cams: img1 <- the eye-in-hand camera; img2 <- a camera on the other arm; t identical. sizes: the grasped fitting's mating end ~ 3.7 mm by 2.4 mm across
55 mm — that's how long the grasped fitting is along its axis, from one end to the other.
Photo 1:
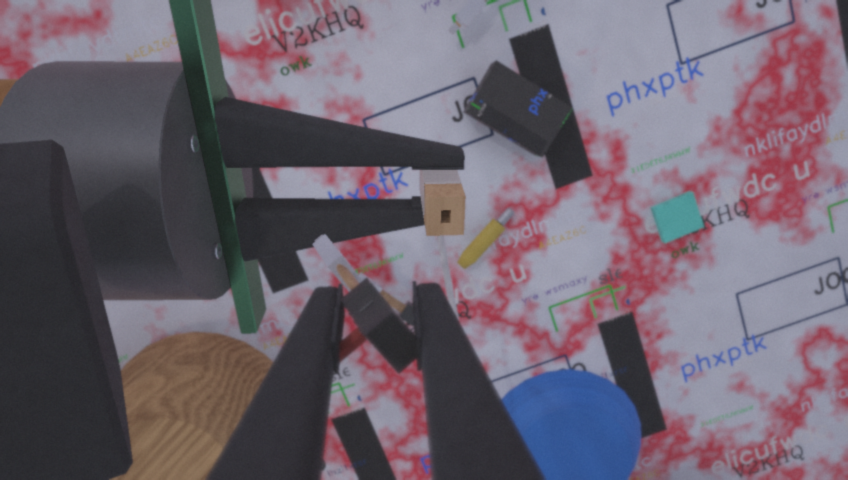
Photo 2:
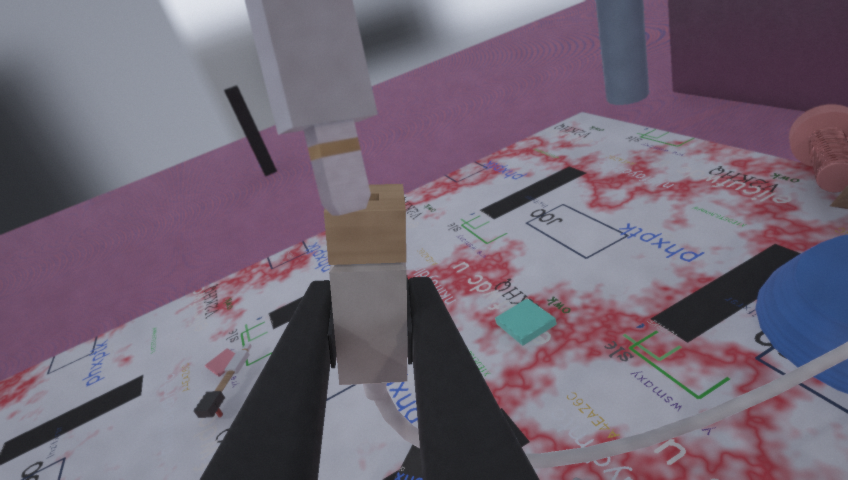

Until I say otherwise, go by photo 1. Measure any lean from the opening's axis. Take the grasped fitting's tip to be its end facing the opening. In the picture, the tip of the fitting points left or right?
left
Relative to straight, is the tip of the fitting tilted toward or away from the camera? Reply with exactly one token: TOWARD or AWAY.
AWAY
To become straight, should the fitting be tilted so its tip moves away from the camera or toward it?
It should be tilted so its tip moves toward the camera.
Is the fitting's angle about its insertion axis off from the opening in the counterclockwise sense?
Yes.
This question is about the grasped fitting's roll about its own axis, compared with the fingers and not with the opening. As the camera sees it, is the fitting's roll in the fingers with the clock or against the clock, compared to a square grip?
against the clock
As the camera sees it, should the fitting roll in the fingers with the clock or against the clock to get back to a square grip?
with the clock
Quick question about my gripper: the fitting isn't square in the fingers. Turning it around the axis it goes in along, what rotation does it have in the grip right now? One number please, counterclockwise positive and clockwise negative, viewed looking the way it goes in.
34°
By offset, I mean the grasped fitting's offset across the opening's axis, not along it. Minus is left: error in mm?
-32.1 mm
